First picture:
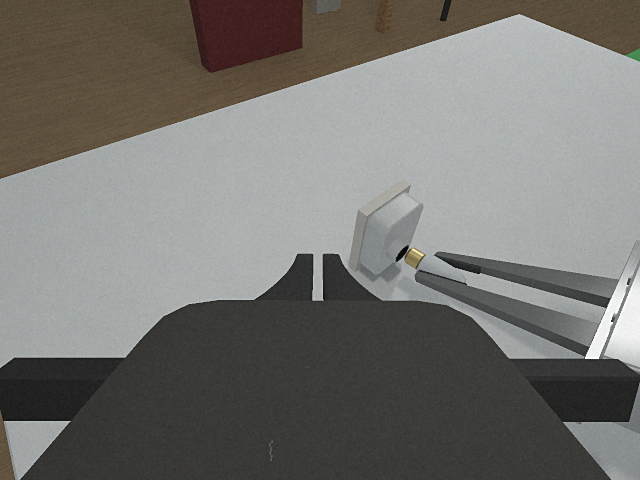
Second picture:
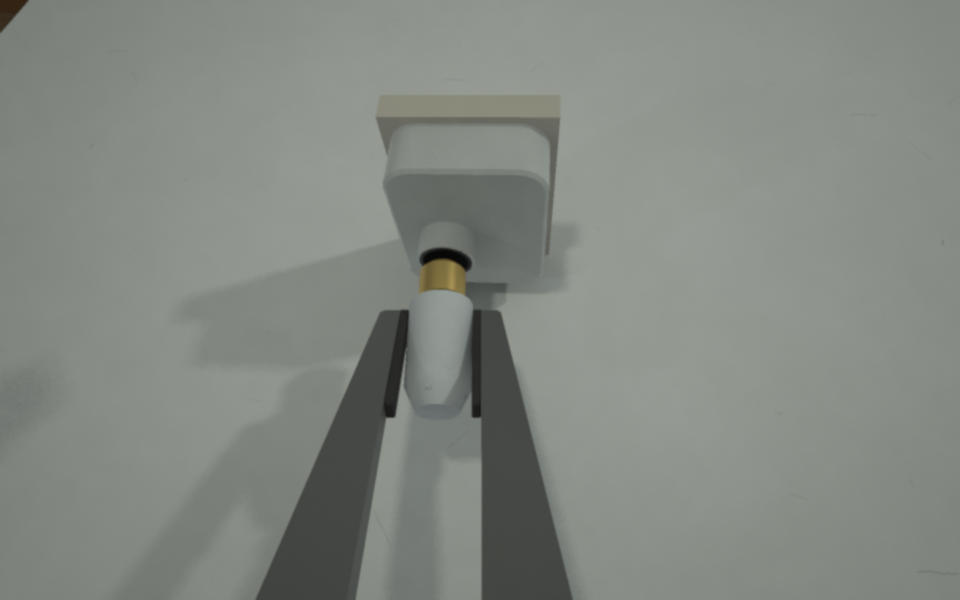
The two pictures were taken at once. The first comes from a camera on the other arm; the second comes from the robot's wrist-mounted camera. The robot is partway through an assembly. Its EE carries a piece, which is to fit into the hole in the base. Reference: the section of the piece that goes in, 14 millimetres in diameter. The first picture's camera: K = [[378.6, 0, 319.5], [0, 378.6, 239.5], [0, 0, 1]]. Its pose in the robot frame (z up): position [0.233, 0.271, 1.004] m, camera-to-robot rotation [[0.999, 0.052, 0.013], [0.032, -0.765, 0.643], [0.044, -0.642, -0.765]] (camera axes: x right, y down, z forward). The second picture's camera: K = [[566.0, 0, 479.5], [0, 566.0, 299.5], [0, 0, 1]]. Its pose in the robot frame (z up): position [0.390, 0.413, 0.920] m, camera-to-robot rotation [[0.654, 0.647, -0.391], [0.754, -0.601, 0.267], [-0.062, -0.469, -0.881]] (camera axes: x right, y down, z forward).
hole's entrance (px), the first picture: (402,253)
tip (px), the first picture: (407,253)
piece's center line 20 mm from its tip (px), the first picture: (429,267)
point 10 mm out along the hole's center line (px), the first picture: (411,261)
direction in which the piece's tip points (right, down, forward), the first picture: [-0.74, -0.50, 0.46]
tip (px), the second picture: (443,268)
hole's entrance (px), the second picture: (445,262)
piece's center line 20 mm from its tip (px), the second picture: (440,324)
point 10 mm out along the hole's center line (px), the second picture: (442,289)
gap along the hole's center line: 5 mm
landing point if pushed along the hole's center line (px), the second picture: (444,255)
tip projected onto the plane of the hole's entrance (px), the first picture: (403,250)
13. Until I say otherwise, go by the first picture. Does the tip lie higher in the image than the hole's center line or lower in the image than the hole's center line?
higher
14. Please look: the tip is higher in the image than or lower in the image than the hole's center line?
higher
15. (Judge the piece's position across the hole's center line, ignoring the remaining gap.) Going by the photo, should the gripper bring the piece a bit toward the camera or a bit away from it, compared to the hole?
A bit away from the camera, 3 mm.
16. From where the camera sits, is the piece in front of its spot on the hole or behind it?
in front
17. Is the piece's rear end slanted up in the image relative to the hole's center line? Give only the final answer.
yes
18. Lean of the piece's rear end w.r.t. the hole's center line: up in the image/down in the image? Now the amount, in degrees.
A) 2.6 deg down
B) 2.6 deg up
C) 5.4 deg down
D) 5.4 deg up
D
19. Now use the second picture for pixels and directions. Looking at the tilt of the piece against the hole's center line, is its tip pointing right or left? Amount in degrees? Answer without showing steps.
3.4 deg left
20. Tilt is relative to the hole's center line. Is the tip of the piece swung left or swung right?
It's swung left.
